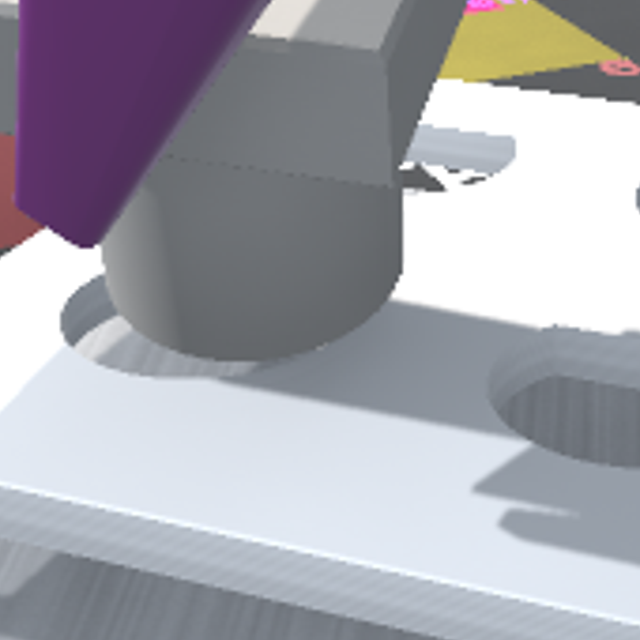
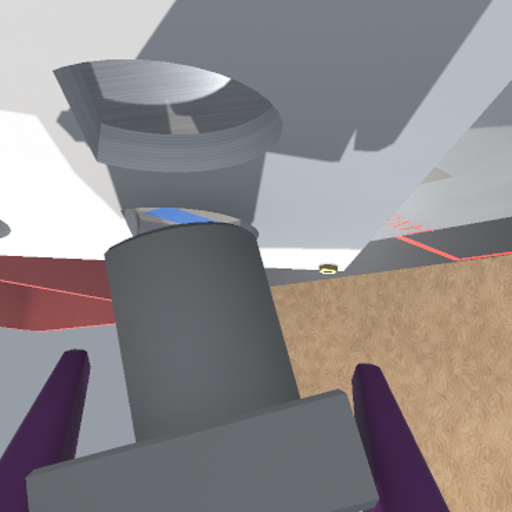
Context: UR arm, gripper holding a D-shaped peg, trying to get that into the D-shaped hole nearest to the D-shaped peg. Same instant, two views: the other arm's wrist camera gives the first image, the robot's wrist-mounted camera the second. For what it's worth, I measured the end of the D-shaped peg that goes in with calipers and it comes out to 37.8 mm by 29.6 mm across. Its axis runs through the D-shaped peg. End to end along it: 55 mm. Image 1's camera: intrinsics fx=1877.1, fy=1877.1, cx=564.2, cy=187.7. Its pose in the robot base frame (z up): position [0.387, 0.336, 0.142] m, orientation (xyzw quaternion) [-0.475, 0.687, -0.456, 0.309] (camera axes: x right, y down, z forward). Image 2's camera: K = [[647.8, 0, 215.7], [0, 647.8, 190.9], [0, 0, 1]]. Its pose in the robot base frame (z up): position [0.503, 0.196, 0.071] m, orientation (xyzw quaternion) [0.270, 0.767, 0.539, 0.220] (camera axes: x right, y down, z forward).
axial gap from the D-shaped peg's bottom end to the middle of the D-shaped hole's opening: 7.6 mm
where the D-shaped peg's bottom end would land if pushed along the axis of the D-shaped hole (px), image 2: [174, 223]
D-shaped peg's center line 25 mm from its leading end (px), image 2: [196, 370]
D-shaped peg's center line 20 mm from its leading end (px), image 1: [242, 139]
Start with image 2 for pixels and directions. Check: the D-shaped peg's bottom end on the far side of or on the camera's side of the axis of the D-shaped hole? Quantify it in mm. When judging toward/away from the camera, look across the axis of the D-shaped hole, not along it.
7.2 mm to the camera's side
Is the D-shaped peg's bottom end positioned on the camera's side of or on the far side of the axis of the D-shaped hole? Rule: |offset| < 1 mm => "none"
camera's side
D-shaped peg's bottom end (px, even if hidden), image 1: [257, 262]
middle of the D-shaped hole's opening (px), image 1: [210, 307]
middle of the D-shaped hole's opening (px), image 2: [177, 232]
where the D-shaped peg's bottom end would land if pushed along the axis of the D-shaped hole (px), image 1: [260, 315]
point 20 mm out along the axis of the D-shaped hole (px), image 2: [171, 318]
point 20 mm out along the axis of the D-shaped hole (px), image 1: [200, 165]
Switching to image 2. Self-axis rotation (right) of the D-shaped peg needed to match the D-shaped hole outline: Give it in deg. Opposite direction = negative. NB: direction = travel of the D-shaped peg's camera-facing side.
+9
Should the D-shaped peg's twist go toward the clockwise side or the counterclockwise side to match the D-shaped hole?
clockwise
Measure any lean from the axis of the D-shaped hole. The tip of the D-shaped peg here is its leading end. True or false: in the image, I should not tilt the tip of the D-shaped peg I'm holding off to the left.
True
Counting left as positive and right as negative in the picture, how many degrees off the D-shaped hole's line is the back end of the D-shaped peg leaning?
-15°
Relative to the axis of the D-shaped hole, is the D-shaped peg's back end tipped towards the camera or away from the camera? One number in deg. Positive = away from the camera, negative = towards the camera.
-8
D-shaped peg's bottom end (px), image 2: [172, 256]
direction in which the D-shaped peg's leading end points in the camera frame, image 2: [-0.23, -0.88, 0.41]
